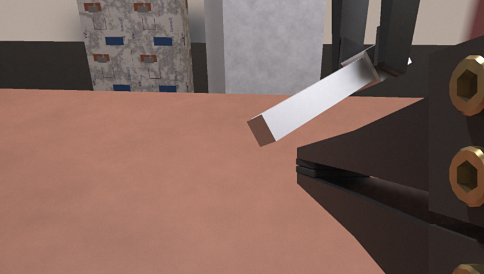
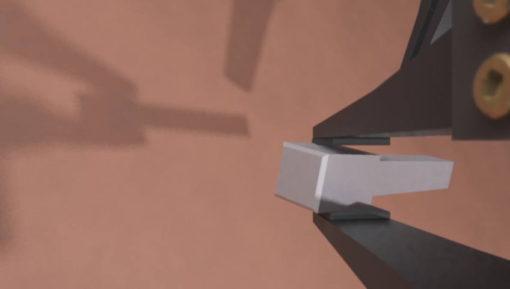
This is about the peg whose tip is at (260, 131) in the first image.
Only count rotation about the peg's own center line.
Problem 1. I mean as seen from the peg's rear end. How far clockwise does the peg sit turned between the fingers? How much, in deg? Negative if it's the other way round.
12
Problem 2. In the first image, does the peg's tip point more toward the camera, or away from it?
toward
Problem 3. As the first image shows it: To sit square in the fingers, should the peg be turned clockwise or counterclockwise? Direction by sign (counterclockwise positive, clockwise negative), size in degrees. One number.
-12
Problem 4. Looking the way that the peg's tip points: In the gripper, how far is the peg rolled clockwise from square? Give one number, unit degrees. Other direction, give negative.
12
